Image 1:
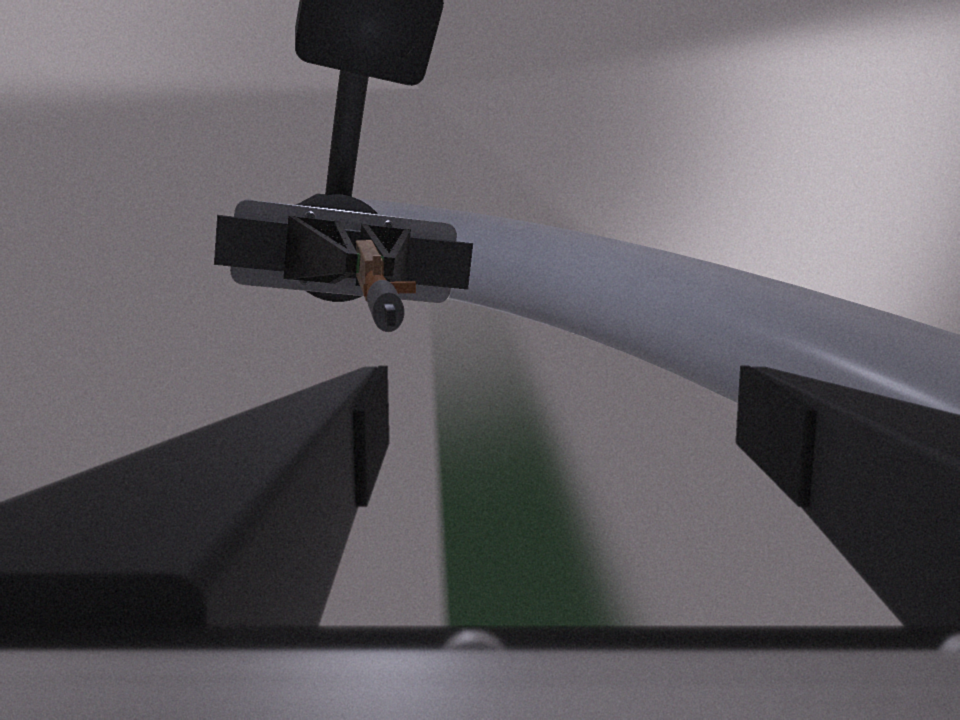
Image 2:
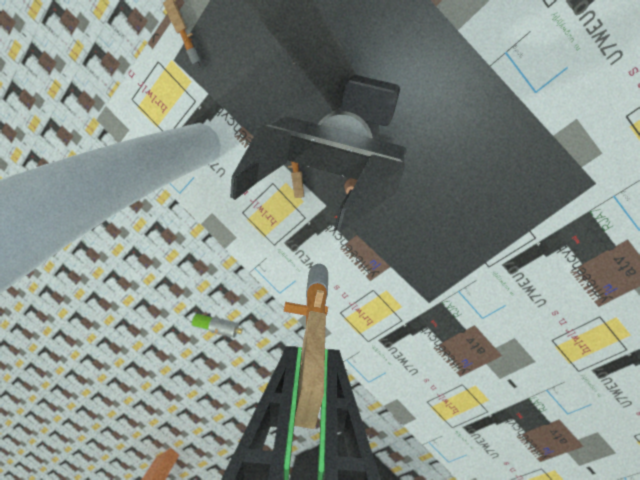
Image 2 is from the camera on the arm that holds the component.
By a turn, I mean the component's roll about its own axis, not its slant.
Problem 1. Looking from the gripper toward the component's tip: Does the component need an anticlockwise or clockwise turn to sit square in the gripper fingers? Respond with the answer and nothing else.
anticlockwise
